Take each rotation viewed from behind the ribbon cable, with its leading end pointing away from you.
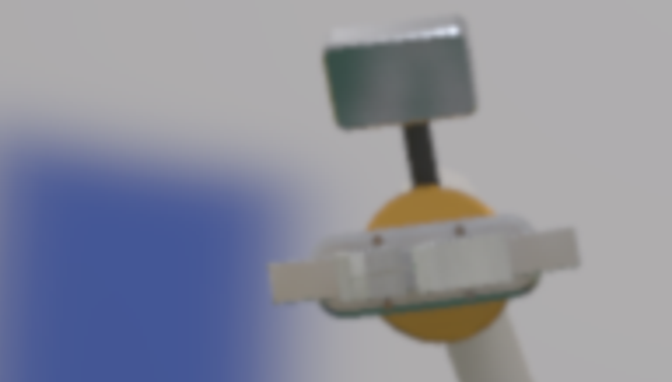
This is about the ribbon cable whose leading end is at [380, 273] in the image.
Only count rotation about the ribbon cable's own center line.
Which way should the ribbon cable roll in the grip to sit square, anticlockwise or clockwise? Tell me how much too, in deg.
Anticlockwise, 6°

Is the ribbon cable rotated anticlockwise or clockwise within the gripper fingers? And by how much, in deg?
Clockwise, 6°
